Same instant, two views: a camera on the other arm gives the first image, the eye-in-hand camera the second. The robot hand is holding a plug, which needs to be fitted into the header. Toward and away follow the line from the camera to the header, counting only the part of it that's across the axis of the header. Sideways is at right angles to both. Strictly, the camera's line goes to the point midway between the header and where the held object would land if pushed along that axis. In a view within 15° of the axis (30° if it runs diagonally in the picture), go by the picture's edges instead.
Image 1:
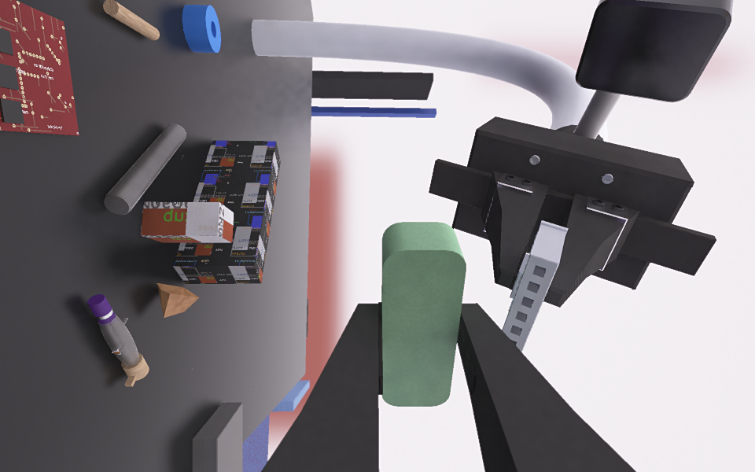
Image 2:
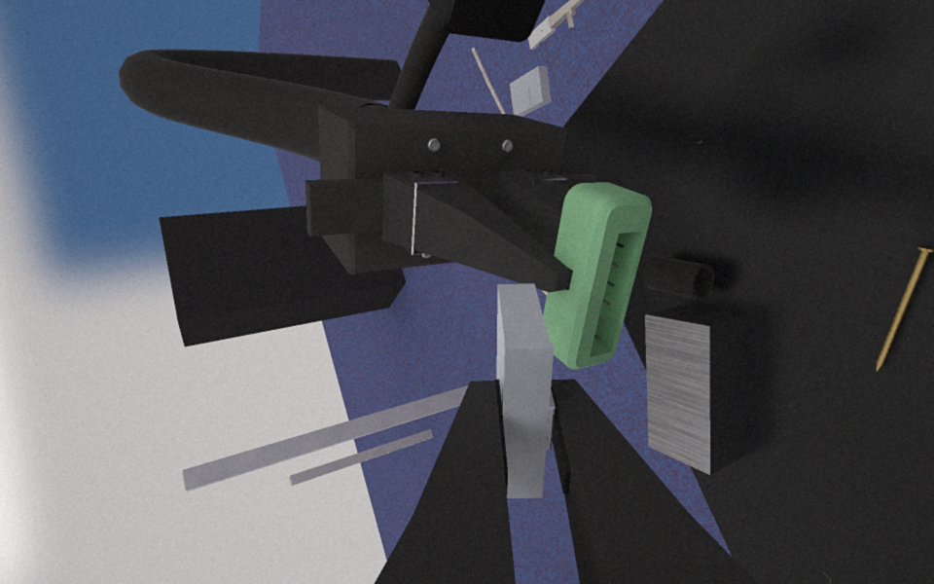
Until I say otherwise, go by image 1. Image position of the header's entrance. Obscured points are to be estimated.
[408, 306]
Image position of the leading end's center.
[524, 309]
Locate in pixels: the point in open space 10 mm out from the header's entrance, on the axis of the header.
[406, 286]
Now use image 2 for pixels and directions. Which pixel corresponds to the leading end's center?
[513, 352]
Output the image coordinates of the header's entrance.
[614, 297]
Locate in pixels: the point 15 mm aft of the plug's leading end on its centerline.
[519, 391]
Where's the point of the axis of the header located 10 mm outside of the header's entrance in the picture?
[640, 312]
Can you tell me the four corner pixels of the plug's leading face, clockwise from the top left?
[497, 283], [534, 283], [527, 411], [496, 411]
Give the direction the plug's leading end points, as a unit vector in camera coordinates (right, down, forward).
[0.00, -0.48, 0.88]
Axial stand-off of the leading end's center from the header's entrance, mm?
6.5 mm
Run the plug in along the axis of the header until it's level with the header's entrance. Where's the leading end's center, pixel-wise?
[500, 339]
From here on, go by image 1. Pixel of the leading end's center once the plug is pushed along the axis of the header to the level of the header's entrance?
[531, 323]
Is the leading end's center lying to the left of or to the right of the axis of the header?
Right
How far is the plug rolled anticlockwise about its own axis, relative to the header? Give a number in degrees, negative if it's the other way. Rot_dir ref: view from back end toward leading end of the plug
+7
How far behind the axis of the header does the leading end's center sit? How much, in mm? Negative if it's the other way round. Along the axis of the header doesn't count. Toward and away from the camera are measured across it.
+19.1
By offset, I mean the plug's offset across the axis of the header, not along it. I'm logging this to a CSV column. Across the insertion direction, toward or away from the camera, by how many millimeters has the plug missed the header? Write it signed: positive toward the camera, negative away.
-19.1
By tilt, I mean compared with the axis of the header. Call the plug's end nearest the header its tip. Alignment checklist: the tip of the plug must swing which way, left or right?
right
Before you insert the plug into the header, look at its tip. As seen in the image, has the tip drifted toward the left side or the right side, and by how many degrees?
The left side, 24 degrees
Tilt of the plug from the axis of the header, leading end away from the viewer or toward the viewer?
Toward
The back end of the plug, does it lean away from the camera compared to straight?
Yes
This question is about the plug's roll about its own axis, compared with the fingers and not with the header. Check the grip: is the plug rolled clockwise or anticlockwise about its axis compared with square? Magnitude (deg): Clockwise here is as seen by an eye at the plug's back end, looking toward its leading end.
0°
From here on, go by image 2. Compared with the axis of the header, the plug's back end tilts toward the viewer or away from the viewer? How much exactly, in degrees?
Toward, 21°
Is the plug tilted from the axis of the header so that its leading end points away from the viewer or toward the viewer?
Away
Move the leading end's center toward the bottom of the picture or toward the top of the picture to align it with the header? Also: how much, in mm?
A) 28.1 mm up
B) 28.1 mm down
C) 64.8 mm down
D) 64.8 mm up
A
